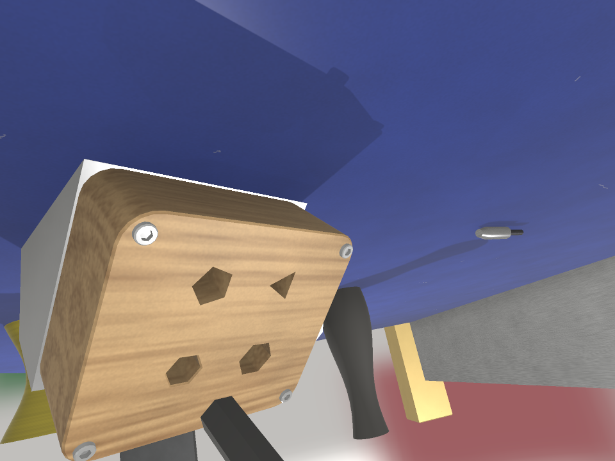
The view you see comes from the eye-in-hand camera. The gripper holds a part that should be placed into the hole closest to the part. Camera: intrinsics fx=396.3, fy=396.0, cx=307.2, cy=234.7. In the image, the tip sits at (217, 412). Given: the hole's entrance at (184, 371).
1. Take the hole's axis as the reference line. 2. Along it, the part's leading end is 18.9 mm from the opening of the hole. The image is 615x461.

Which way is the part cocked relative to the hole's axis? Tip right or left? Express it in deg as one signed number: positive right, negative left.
-2

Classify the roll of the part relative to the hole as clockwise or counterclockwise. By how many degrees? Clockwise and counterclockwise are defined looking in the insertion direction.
clockwise, 2°

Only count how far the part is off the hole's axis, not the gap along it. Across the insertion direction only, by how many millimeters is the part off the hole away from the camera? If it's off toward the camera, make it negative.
-1.5 mm

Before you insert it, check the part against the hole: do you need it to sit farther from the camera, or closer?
Farther

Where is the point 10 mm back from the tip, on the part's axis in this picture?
(239, 441)

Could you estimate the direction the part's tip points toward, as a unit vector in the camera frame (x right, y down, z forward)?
[-0.65, -0.38, 0.66]

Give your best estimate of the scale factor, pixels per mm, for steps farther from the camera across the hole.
2.3

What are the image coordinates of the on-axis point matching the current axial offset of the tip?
(215, 418)

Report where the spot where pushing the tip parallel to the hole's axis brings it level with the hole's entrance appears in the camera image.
(186, 365)

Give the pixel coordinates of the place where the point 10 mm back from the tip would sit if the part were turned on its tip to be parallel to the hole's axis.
(237, 442)
